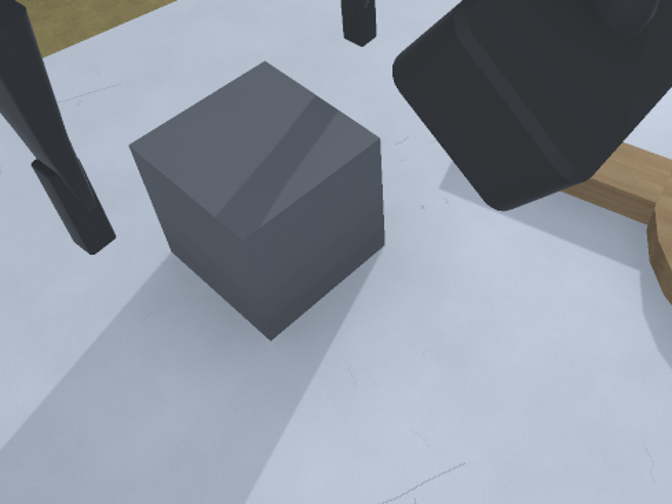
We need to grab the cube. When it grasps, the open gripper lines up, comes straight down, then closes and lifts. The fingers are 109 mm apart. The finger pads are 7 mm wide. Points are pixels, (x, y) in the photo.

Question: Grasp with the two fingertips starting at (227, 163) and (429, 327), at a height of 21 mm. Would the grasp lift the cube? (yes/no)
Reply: yes
